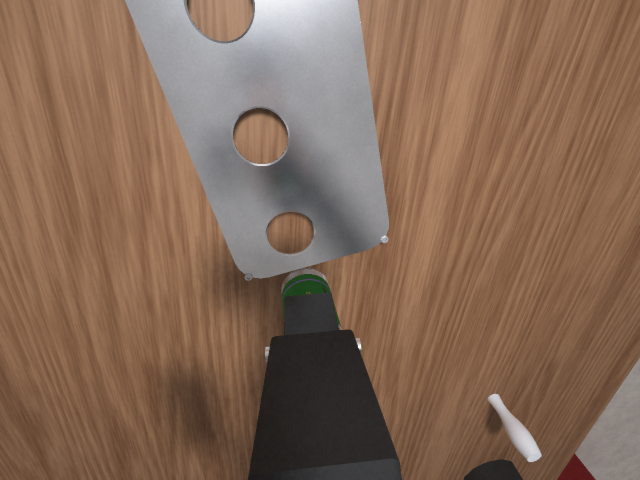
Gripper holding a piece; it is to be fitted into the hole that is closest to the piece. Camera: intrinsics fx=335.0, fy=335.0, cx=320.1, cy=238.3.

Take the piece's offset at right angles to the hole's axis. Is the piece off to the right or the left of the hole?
It's off to the right.
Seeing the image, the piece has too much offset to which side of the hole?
The right
